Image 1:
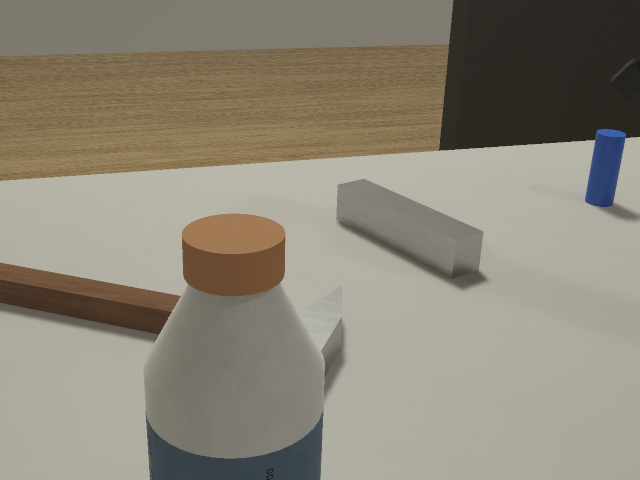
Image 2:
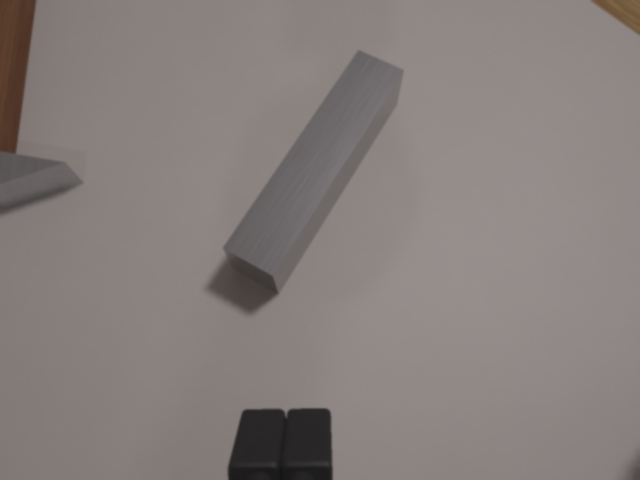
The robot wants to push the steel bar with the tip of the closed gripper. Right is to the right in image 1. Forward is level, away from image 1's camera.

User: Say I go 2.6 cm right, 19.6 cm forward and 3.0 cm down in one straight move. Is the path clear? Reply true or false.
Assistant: true
